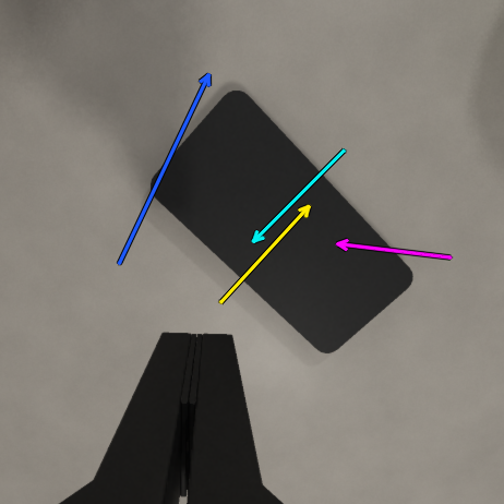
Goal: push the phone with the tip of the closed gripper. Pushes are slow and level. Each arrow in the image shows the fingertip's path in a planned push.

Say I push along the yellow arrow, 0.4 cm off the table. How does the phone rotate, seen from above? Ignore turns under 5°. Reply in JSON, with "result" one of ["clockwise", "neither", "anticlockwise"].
{"result": "neither"}
